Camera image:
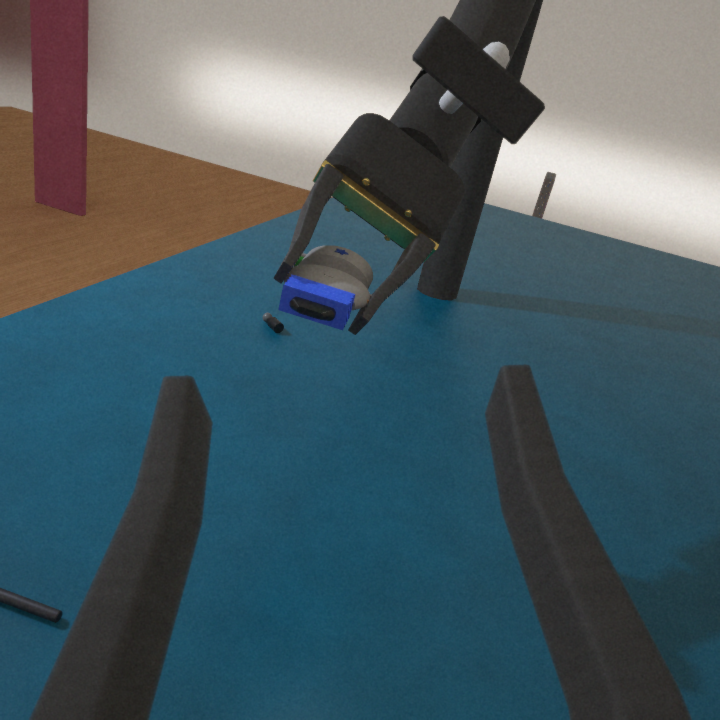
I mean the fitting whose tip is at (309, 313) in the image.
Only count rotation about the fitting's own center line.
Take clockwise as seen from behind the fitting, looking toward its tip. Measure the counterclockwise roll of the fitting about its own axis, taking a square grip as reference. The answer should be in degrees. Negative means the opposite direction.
-20
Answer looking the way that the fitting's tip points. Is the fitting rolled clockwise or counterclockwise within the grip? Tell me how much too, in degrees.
20 degrees clockwise
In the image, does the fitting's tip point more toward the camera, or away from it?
Toward
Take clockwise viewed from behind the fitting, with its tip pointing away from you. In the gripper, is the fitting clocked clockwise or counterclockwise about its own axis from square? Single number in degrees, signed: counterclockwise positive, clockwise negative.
-20
